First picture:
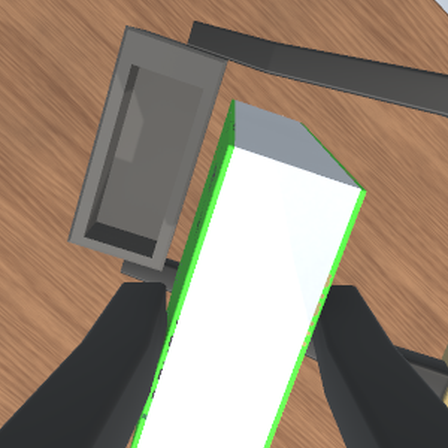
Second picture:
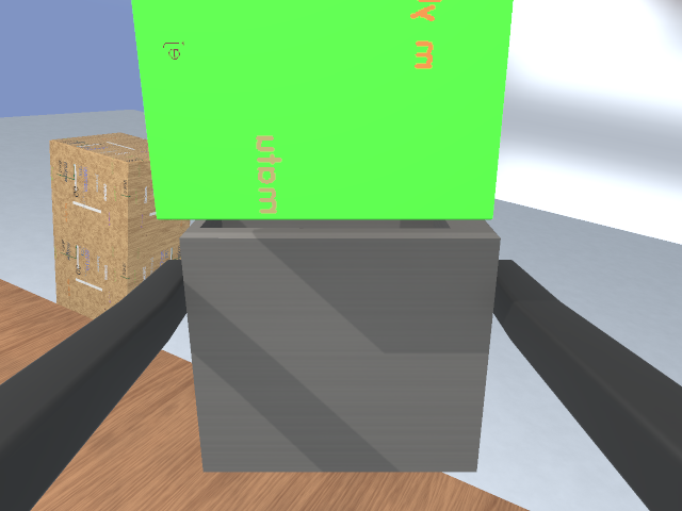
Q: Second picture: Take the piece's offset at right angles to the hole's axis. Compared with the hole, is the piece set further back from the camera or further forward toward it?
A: Further forward
